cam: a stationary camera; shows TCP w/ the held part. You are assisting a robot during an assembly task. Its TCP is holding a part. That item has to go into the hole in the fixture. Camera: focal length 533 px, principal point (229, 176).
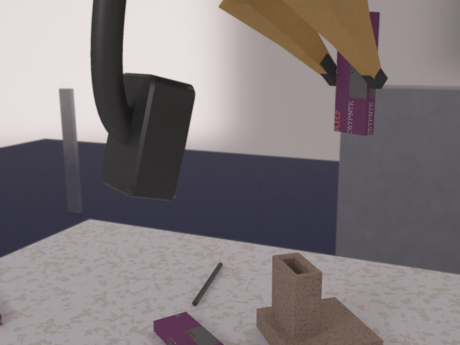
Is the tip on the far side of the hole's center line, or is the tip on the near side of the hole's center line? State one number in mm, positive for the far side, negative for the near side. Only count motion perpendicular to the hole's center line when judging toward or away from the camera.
+16.3

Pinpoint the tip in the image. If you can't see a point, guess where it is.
(353, 132)

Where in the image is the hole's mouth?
(296, 264)

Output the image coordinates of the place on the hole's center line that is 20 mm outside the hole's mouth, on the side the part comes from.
(297, 233)

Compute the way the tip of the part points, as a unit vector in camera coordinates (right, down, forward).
[0.01, 0.97, 0.23]

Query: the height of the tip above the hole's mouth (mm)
79.5

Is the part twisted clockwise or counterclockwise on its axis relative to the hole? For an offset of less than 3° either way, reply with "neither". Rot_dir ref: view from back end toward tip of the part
Counterclockwise

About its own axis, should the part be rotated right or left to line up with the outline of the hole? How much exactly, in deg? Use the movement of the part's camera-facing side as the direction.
18° left

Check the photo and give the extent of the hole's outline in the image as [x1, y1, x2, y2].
[281, 255, 312, 273]

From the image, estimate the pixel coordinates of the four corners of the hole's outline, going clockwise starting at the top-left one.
(281, 257), (294, 255), (312, 271), (298, 273)

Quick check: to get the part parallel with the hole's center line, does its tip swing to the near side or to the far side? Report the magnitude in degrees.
0°

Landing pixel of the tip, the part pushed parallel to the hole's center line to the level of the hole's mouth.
(347, 257)
